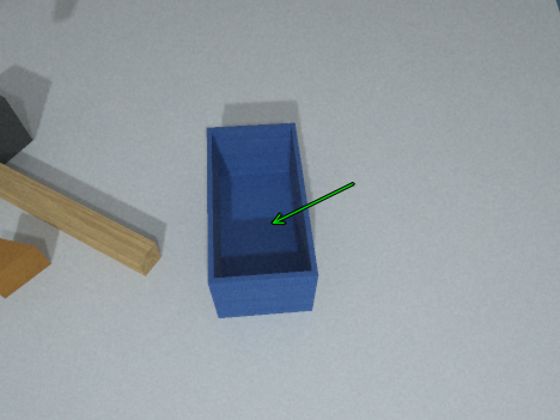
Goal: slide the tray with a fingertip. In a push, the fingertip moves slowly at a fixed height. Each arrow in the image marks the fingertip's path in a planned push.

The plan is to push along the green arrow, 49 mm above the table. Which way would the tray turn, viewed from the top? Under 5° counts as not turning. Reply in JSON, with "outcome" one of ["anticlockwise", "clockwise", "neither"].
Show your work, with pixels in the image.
The push goes from [352, 183] to [273, 222].
In the image, it goes mostly left.
The center of mass is at [258, 221]. Projected to the push's height, it's at [257, 202].
The push's line passes below the center of mass.
Pushing left, below the center of mass, turns it clockwise.
Answer: {"outcome": "clockwise"}
